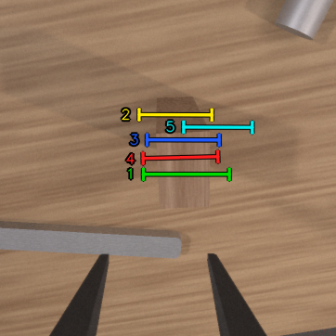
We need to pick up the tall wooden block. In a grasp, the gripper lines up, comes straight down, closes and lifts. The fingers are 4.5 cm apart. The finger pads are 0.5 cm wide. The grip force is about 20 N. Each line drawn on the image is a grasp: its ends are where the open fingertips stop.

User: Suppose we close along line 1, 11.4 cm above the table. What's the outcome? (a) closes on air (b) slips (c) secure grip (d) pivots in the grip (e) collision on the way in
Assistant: a
